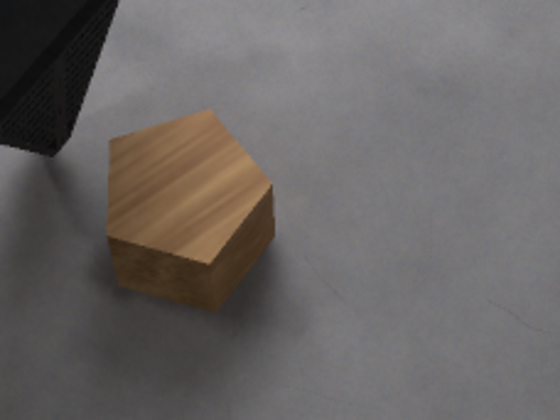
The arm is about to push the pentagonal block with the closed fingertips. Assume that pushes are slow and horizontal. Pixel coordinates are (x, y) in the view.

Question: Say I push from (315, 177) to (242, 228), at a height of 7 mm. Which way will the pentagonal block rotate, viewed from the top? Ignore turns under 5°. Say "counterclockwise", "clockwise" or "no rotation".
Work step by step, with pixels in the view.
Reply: In the view, it goes mostly left.
The center of mass is at (185, 212). Projected to the push's height, it's at (188, 229).
The push's line passes below the center of mass.
Pushing left, below the center of mass, turns it clockwise.
Answer: clockwise
